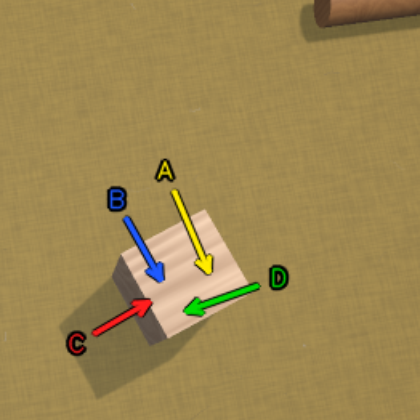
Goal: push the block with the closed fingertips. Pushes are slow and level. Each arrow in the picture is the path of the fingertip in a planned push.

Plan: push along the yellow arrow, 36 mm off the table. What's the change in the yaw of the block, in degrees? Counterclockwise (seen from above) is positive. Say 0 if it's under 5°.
-51
